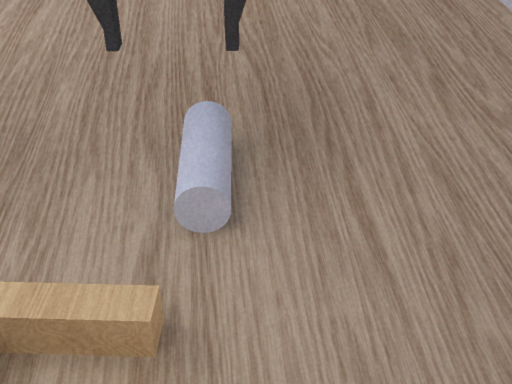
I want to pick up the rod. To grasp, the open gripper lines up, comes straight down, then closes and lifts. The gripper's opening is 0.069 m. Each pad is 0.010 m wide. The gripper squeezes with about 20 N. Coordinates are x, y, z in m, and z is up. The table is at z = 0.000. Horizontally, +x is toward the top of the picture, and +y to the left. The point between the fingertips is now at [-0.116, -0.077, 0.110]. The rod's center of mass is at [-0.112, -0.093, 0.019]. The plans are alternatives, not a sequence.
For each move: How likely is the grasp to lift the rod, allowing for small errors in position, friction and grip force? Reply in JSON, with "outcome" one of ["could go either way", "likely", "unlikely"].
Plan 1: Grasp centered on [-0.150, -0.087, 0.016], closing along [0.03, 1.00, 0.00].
{"outcome": "likely"}
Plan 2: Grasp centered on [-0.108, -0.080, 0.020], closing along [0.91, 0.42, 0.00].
{"outcome": "unlikely"}
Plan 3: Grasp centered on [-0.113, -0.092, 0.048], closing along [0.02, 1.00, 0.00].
{"outcome": "unlikely"}
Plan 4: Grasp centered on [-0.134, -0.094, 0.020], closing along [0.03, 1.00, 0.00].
{"outcome": "likely"}
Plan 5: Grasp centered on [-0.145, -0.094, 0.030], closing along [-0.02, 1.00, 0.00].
{"outcome": "could go either way"}
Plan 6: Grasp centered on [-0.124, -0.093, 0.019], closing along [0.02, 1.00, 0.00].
{"outcome": "likely"}
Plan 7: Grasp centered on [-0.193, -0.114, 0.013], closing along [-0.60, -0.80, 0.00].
{"outcome": "unlikely"}
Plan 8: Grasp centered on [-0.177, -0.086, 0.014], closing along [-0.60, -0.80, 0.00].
{"outcome": "unlikely"}
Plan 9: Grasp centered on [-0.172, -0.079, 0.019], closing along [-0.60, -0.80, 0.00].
{"outcome": "unlikely"}
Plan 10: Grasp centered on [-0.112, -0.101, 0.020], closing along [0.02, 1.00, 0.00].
{"outcome": "likely"}
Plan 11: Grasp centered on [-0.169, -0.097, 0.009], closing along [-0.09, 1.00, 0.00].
{"outcome": "likely"}
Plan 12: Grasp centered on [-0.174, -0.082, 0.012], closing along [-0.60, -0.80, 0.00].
{"outcome": "unlikely"}
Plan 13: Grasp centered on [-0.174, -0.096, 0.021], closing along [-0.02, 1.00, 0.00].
{"outcome": "likely"}
